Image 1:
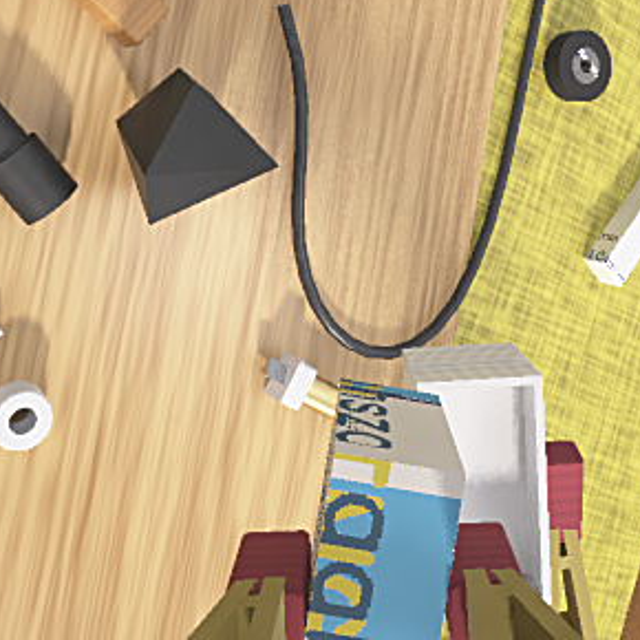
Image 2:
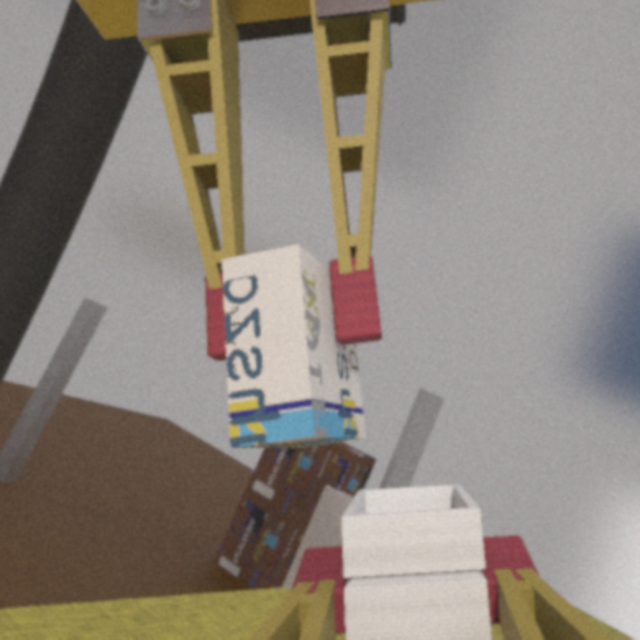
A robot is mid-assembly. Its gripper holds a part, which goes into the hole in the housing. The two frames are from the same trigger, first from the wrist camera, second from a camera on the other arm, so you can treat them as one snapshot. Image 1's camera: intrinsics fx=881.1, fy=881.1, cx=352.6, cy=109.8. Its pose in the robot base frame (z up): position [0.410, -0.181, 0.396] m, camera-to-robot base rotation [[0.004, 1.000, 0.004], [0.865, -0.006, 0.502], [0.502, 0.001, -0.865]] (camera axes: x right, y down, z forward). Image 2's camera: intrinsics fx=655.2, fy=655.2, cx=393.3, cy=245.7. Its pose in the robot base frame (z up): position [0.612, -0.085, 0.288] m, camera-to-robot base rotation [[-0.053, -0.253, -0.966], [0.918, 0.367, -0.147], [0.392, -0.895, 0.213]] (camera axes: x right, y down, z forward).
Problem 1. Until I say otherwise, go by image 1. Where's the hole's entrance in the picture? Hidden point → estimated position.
(484, 494)
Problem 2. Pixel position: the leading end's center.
(371, 493)
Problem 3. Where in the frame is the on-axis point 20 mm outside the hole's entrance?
(512, 551)
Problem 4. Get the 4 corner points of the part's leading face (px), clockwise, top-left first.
(340, 378), (438, 394), (404, 610), (304, 593)
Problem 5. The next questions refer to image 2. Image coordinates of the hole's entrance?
(409, 497)
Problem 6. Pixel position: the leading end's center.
(305, 442)
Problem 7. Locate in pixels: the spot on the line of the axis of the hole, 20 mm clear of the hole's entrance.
(403, 391)
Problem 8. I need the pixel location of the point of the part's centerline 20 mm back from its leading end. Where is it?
(298, 346)
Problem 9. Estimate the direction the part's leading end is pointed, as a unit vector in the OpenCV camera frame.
[0.12, 0.94, -0.32]
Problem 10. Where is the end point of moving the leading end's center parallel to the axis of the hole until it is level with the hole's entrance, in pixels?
(307, 500)
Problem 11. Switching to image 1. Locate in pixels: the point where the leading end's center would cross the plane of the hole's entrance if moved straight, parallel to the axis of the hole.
(366, 465)
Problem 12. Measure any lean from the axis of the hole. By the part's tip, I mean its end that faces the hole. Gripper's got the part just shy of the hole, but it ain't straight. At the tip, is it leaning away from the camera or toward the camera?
Away
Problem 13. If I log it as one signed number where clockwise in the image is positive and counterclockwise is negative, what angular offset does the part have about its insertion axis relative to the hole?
12°
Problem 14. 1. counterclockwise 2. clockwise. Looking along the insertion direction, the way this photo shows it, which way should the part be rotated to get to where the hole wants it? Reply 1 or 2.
1
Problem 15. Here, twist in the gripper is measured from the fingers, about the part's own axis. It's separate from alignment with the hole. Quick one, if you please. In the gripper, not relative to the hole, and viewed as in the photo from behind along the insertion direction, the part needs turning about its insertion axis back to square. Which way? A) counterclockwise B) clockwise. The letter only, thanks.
A
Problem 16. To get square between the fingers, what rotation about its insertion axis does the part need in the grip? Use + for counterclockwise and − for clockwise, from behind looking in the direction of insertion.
12°
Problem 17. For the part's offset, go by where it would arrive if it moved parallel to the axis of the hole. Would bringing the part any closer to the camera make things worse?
Yes
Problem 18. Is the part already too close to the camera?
Yes
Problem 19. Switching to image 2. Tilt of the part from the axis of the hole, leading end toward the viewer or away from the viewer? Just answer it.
toward
